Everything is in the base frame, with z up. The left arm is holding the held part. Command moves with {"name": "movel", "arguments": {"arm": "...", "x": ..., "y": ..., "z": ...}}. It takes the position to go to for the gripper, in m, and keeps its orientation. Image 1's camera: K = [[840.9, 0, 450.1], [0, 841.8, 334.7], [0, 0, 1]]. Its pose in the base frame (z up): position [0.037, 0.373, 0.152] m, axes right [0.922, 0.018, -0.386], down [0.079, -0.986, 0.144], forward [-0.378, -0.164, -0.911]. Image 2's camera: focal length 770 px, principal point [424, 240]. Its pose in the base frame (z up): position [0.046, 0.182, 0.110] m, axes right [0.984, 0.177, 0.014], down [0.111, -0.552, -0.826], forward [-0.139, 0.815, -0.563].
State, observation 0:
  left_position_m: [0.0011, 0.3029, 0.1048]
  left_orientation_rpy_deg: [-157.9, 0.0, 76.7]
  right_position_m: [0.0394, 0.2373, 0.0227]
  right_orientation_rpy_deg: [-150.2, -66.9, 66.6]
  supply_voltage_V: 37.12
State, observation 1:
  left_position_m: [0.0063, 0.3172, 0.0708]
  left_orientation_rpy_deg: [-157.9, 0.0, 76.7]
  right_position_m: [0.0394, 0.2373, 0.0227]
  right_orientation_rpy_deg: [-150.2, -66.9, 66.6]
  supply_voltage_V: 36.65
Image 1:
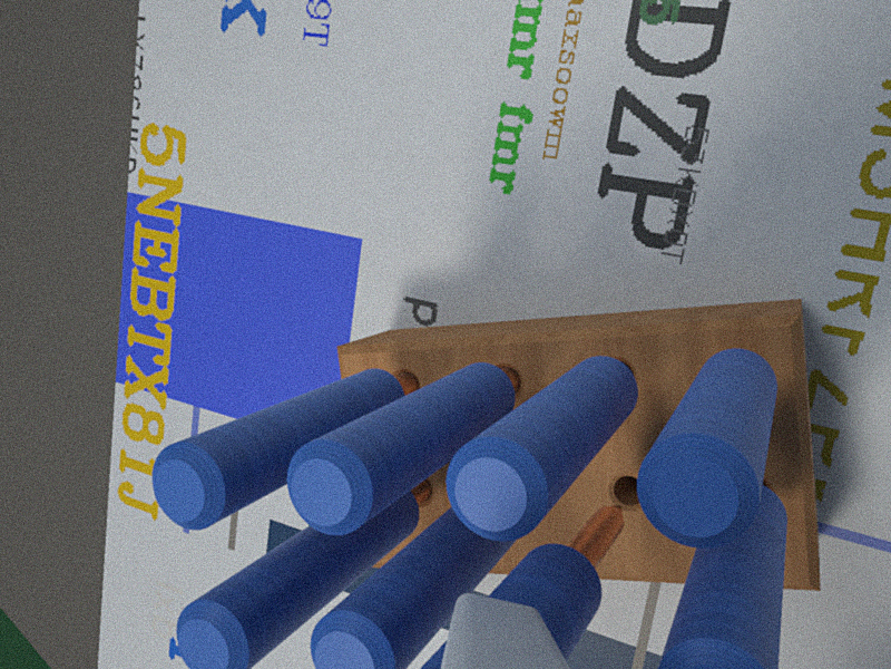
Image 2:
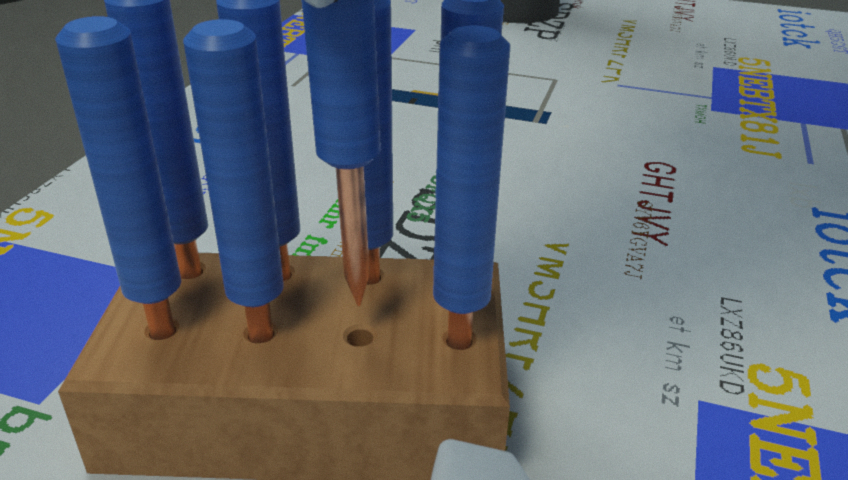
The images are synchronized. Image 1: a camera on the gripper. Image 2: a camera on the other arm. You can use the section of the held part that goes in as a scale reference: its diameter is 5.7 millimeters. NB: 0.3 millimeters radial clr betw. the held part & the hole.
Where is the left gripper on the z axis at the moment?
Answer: 0.0708 m
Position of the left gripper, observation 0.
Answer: [0.0011, 0.3029, 0.1048]
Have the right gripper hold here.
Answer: {"name": "movel", "arguments": {"arm": "right", "x": 0.0394, "y": 0.2373, "z": 0.0227}}
